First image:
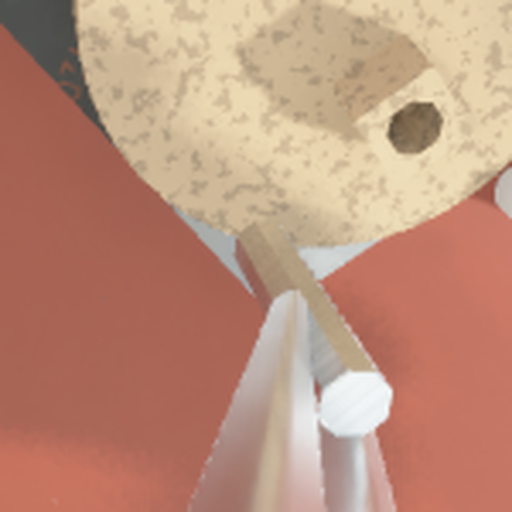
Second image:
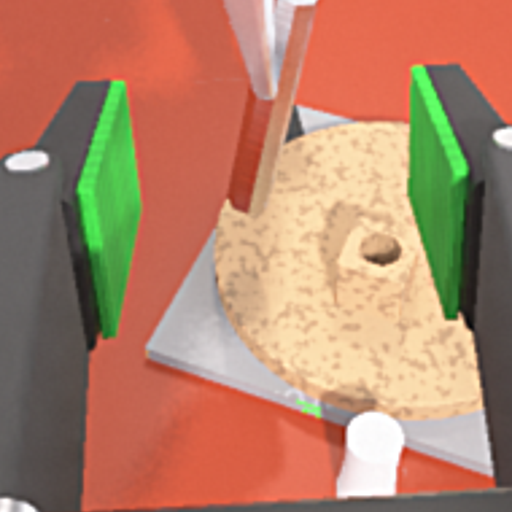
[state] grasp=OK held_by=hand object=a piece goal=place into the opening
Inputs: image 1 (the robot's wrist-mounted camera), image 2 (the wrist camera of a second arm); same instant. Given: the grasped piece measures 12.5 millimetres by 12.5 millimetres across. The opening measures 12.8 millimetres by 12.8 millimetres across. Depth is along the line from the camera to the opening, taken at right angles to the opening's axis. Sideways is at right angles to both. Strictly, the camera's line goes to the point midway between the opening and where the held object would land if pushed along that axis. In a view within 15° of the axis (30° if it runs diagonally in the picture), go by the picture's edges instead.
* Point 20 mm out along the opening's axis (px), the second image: (387, 204)

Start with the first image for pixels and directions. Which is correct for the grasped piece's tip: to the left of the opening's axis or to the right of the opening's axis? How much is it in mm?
43.2 mm left

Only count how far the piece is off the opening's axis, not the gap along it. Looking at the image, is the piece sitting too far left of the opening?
Yes

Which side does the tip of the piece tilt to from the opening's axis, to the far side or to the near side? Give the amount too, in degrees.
10° to the far side
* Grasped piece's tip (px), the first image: (261, 246)
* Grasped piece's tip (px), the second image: (247, 201)
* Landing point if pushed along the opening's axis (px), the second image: (247, 209)

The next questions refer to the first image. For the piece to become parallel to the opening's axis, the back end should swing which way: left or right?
Left

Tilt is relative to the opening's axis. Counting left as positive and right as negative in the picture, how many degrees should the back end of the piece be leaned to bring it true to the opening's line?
6°
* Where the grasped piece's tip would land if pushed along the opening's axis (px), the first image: (258, 238)
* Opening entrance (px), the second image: (380, 249)
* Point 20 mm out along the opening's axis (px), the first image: (445, 171)

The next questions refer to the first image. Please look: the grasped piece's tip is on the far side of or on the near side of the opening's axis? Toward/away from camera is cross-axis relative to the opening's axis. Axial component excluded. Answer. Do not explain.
Far side

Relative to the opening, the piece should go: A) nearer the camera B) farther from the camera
A
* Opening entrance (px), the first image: (415, 128)
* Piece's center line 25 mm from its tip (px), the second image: (261, 138)

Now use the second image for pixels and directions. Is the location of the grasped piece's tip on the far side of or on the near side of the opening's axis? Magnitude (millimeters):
12.9 mm to the far side
